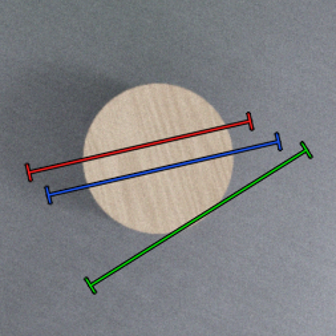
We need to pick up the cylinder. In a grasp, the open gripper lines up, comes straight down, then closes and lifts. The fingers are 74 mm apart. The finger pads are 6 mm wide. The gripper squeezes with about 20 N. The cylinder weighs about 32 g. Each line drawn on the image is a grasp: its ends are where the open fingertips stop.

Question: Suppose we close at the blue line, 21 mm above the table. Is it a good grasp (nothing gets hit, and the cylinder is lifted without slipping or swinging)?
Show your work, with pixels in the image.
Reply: Open fingertips: (48, 195) and (278, 141)
Way in: clear.
The fingers overlap it by 13 mm from their tips.
Width at the pads: 44 mm
Once gripped, the pads press on it head-on.
Weight: about 32 g
Center of mass: (158, 161), 3 mm horizontally from the middle of where it's gripped
The pads can hold that.
Answer: Yes.
